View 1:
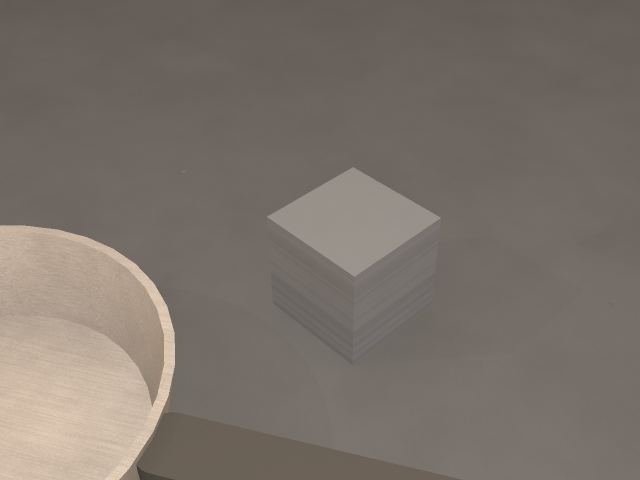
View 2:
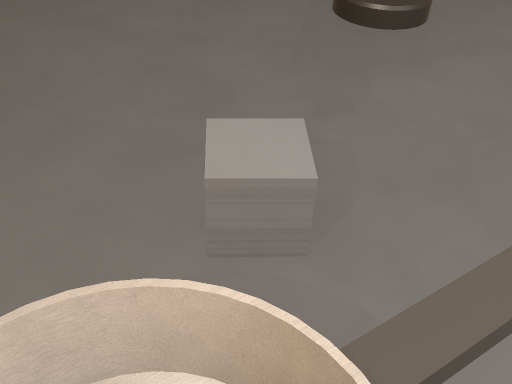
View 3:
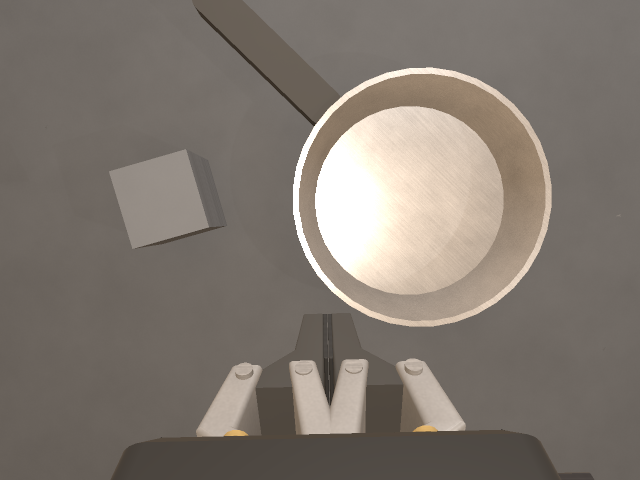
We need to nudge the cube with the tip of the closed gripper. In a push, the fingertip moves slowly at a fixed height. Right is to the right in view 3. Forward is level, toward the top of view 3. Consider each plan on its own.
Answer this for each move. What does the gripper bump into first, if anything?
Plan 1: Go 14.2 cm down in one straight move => The pan
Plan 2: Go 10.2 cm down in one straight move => Nothing
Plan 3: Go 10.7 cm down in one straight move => Nothing
